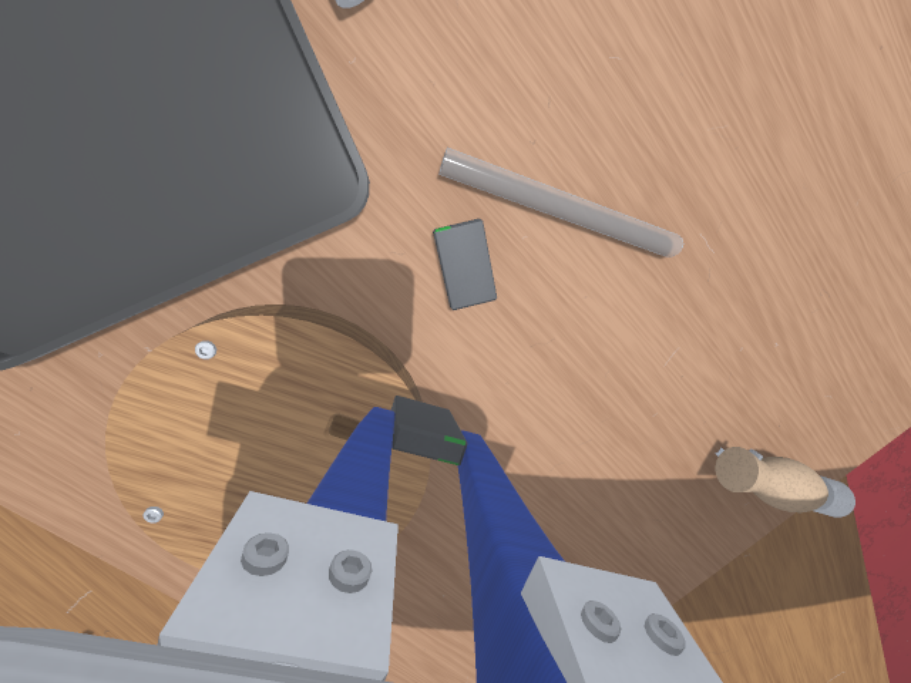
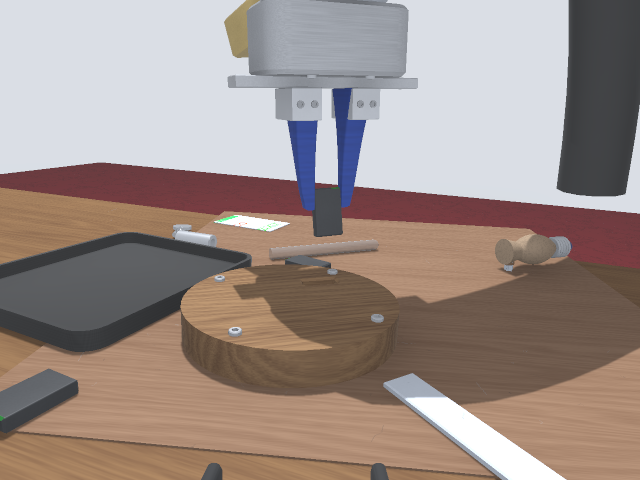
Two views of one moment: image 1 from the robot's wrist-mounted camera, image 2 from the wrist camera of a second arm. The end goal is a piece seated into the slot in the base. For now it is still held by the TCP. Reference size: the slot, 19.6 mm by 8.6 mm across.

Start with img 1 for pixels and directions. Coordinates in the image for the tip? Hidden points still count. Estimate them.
(420, 411)
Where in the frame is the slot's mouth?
(357, 434)
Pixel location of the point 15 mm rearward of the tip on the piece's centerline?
(424, 427)
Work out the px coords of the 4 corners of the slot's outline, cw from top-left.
(334, 415), (387, 433), (378, 453), (326, 435)
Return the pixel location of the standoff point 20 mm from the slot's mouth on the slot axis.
(350, 468)
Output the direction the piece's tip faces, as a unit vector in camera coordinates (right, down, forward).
[-0.15, -0.10, 0.98]
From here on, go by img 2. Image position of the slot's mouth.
(320, 281)
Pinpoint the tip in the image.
(328, 235)
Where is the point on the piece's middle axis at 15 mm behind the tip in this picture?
(326, 211)
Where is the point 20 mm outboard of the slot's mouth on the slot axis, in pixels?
(321, 246)
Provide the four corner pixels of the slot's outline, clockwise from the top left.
(301, 279), (334, 277), (339, 282), (305, 284)
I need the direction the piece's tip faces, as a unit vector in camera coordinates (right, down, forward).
[0.07, 0.99, 0.10]
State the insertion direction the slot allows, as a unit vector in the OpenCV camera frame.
[-0.04, 0.96, 0.27]
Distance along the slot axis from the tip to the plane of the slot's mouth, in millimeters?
19 mm
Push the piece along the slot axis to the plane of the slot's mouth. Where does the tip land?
(327, 265)
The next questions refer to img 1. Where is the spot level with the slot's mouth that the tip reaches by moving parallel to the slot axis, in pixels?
(417, 385)
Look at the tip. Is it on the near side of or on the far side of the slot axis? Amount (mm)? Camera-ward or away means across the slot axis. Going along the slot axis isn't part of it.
20 mm to the near side
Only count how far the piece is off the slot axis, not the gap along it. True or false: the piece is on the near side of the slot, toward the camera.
True
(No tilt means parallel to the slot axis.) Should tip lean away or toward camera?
toward
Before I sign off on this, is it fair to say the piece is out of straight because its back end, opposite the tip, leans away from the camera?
No
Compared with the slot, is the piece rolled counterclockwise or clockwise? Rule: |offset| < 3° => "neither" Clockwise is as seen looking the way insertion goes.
counterclockwise
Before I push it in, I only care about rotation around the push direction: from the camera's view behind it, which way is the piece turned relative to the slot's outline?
Counterclockwise
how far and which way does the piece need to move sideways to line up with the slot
20 mm left
